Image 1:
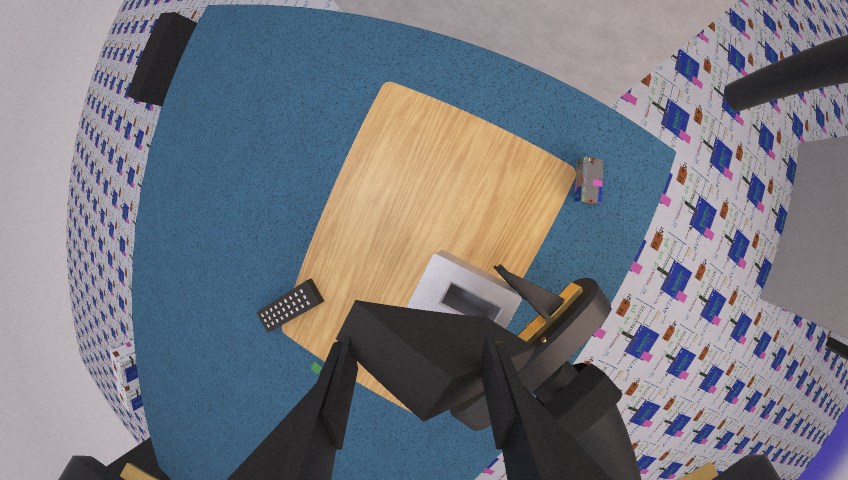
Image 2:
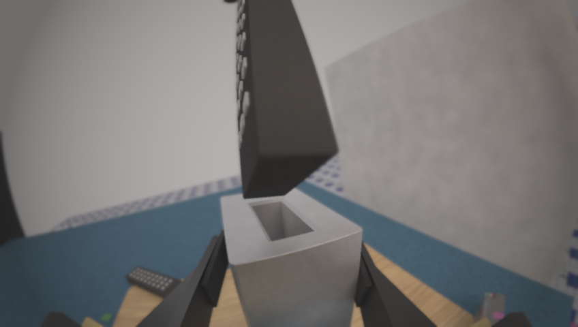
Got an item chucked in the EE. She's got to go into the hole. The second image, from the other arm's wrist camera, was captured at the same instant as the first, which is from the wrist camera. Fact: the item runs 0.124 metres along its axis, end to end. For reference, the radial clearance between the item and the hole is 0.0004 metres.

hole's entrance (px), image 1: [471, 306]
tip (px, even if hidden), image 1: [505, 342]
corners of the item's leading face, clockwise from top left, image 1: [487, 318], [535, 347], [523, 366], [476, 336]
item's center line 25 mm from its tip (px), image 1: [493, 344]
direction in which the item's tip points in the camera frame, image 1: [0.51, 0.26, 0.82]
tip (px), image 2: [277, 183]
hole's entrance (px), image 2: [277, 214]
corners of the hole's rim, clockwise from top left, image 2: [251, 203], [280, 198], [315, 228], [272, 239]
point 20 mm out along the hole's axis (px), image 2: [272, 166]
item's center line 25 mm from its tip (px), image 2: [266, 101]
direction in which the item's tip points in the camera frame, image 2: [0.14, 0.94, -0.31]
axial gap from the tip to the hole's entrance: 20 mm
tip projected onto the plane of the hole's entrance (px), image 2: [284, 252]
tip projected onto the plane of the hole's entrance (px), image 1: [502, 332]
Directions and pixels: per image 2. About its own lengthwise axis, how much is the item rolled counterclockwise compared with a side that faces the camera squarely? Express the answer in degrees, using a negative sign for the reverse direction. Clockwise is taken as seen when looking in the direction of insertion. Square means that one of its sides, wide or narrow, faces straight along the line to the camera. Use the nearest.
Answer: +15
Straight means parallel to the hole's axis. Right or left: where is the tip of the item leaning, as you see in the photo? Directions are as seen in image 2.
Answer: right
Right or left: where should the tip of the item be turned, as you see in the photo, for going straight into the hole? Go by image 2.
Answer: left
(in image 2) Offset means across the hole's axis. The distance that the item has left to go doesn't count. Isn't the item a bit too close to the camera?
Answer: Yes
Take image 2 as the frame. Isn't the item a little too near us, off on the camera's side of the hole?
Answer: Yes
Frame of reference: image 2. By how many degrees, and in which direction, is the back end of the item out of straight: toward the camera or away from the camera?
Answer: 27°, away from the camera
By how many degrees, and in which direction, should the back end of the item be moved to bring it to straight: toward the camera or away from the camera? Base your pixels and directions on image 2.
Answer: 27°, toward the camera
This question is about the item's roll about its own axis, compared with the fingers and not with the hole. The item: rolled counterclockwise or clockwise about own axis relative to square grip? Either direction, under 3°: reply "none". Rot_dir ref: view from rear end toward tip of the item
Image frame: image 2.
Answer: clockwise
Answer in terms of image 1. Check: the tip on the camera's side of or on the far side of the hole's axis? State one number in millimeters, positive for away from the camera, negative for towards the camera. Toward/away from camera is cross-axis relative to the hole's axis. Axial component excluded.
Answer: +23
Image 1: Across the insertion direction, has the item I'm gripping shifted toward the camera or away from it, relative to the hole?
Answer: It has shifted away from the camera.
